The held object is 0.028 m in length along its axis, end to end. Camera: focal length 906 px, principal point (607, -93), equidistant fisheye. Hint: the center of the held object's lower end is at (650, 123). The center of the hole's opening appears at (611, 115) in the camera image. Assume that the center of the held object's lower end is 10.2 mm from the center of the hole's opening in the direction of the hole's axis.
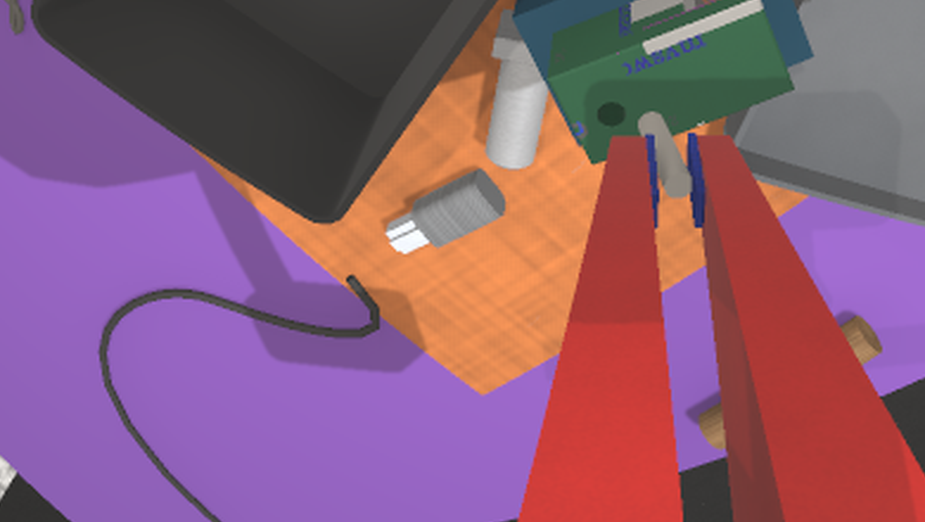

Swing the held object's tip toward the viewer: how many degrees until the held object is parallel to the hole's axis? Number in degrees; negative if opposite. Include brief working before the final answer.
Tip at (650, 123)
20 mm back along its center line: (670, 165)
If it were straight, that would be at (655, 172)
The difference has a component of 4.9 px toward the viewer
At about 3.98 px/mm, that's 4.9 / 3.98 = 1.2 mm
Its tail end leans asin(1.2 / 20) = 3° that way, so its tip points away from the viewer
So: 3
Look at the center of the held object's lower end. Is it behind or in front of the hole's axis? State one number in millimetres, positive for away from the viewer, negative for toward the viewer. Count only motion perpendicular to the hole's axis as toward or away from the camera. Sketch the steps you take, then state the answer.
Tip at (650, 123), hole at (611, 115)
Gap along the axis ≈ 10.2 mm
Pushed straight in, it lands at (649, 101)
Its miss has a component of 11.3 px toward the viewer
Scale that way ≈ 3.64 px/mm
Offset = 11.3 / 3.64 = 3.1 mm
So: -3.1
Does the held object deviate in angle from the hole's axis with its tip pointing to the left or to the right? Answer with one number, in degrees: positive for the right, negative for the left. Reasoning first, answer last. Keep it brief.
Tip at (650, 123)
20 mm back along its center line: (670, 165)
If it were straight, that would be at (655, 172)
The difference has a component of 15.2 px to the right
At about 4.83 px/mm, that's 15.2 / 4.83 = 3.1 mm
Its tail end leans asin(3.1 / 20) = 9° that way, so its tip points to the left
So: -9
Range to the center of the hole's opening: 21.7 cm
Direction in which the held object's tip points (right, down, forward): [-0.15, -0.22, 0.96]
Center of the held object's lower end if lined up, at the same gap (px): (611, 137)
